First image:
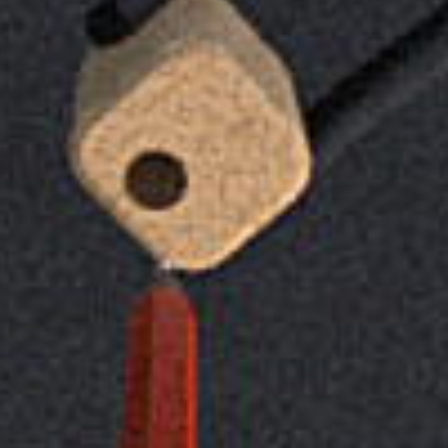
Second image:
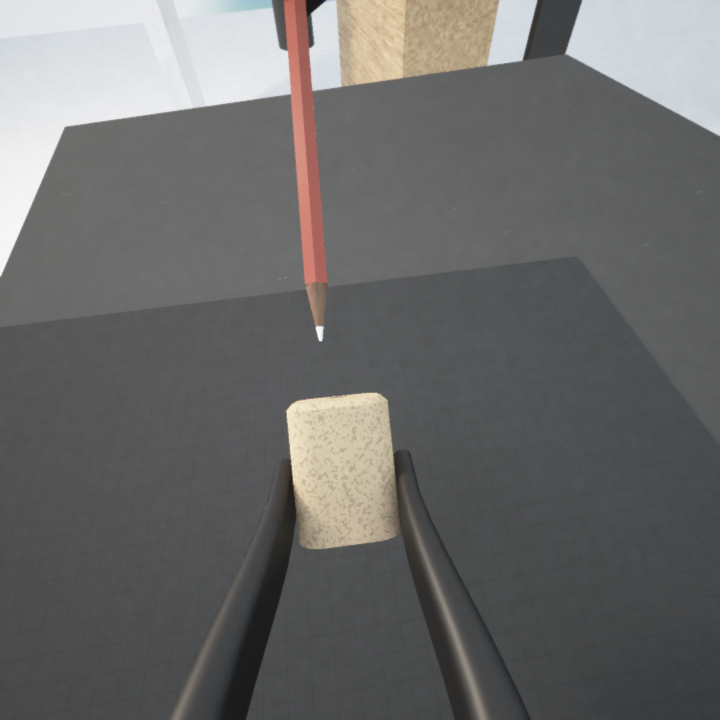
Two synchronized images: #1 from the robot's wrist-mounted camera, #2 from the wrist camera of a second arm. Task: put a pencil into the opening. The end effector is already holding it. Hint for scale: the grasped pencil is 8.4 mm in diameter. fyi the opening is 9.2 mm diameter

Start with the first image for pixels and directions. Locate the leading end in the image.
(164, 263)
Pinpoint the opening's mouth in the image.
(155, 181)
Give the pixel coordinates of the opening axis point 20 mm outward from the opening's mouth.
(155, 230)
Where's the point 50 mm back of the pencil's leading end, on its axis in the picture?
(158, 428)
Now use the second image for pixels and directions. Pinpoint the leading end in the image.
(320, 340)
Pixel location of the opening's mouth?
(340, 396)
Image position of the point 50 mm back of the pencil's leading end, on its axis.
(309, 194)
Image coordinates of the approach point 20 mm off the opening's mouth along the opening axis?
(334, 336)
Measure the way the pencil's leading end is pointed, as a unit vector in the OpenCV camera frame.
[0.08, 1.00, -0.04]
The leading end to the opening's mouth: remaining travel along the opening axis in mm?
19 mm
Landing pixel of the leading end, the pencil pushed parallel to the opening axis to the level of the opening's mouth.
(326, 397)
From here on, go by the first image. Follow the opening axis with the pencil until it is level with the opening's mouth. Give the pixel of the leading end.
(163, 215)
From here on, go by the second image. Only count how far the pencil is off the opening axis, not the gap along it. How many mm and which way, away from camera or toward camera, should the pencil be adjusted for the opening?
3 mm toward the camera.
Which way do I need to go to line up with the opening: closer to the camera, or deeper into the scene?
Closer to the camera.
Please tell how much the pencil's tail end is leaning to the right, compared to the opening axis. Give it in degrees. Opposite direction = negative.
+1
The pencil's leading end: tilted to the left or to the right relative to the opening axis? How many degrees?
Left, 1°
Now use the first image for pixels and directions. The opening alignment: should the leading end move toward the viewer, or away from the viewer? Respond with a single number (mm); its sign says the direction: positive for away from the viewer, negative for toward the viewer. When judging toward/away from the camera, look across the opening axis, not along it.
-5
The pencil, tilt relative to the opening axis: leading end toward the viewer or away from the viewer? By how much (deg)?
Away, 1°
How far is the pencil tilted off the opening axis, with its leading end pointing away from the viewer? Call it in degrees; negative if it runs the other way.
+1
